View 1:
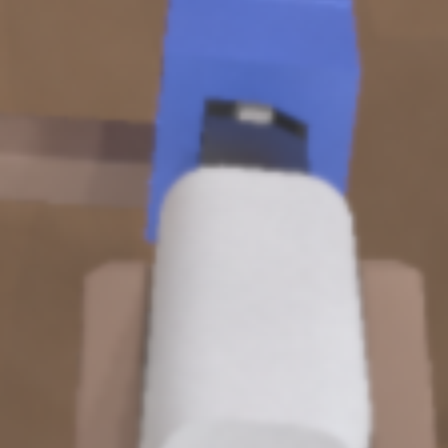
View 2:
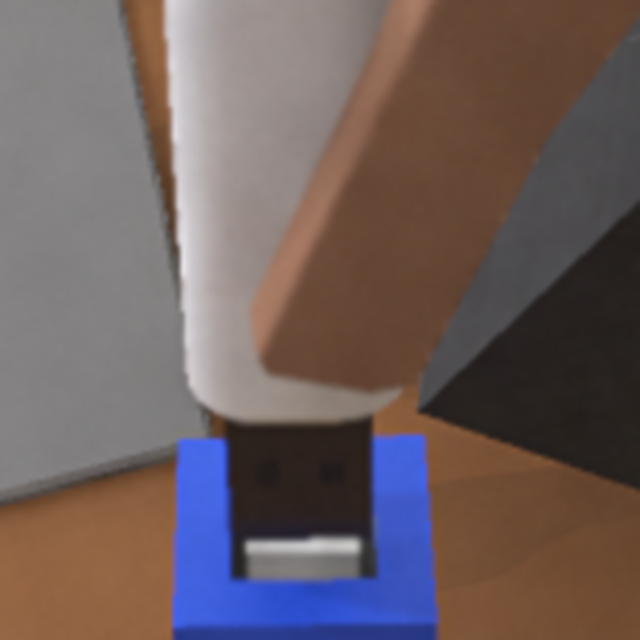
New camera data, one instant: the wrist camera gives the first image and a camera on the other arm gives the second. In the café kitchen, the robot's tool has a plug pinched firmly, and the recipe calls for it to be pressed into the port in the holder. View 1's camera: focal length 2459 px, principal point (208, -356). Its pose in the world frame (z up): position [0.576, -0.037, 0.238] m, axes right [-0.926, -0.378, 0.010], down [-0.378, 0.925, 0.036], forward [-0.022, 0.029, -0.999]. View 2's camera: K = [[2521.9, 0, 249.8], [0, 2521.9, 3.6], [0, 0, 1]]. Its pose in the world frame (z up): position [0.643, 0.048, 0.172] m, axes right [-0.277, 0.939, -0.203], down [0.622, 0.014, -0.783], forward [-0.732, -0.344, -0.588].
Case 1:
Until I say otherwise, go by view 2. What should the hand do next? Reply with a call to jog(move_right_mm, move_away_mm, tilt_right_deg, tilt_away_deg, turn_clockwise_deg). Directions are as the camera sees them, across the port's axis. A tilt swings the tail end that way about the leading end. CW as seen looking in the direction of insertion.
jog(0.1, 0.0, 0, 0, 0)
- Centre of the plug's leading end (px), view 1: (251, 172)
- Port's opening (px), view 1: (251, 156)
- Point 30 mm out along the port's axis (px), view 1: (253, 365)
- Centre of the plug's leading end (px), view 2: (300, 493)
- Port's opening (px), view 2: (302, 527)
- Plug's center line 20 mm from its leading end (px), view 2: (294, 231)
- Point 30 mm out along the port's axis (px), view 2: (294, 126)
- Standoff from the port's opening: 0.003 m
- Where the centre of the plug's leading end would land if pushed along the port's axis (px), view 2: (301, 527)
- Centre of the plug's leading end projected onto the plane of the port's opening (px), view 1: (251, 155)
